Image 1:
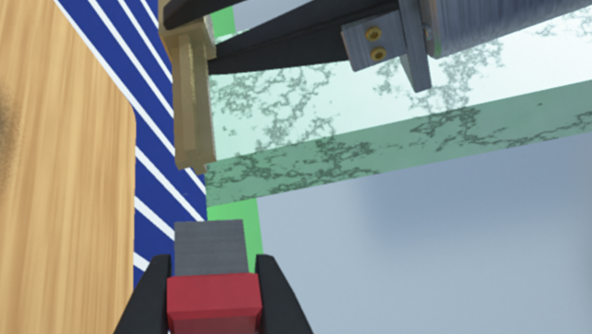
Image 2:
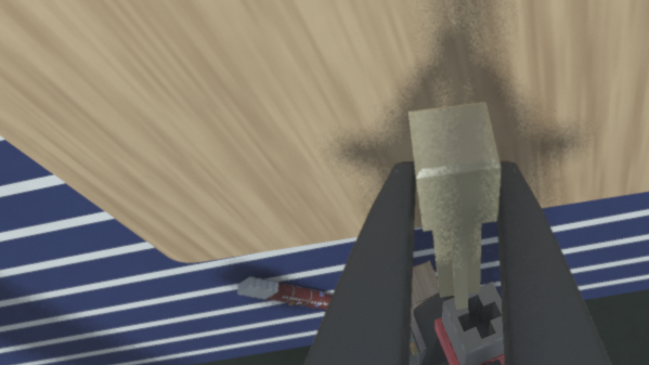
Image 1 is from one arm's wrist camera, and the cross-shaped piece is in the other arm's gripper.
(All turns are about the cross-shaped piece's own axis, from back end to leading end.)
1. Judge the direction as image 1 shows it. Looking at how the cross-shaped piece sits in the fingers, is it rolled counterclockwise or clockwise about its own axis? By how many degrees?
Clockwise, 8°
